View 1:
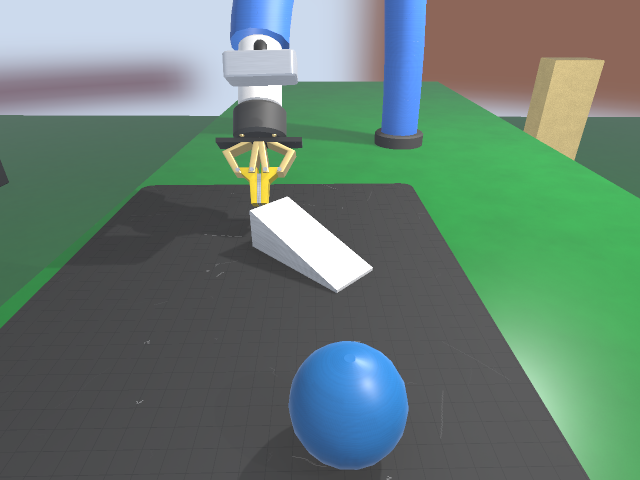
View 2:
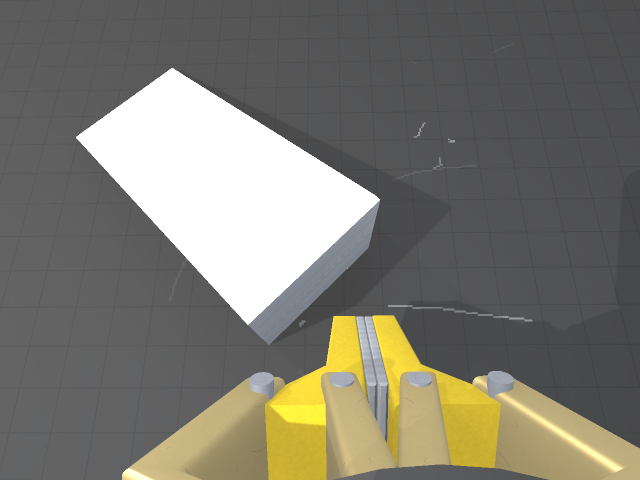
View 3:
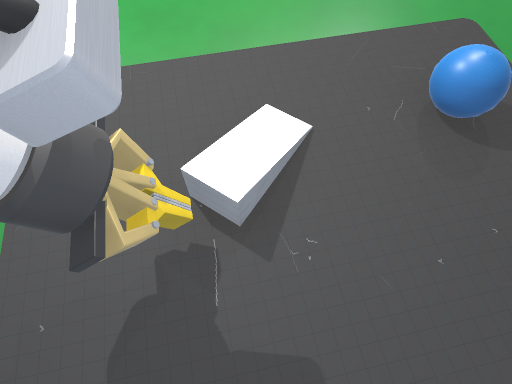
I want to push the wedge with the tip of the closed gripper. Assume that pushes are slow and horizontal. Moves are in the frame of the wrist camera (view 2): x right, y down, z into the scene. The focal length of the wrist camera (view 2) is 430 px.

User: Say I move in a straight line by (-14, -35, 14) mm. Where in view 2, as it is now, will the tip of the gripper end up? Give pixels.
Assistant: (314, 221)

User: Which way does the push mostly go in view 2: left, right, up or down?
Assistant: up

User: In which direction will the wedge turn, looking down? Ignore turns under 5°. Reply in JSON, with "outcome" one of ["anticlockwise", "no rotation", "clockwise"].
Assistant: {"outcome": "anticlockwise"}

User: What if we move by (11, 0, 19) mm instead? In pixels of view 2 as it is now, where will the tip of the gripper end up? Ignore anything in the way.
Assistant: (392, 332)
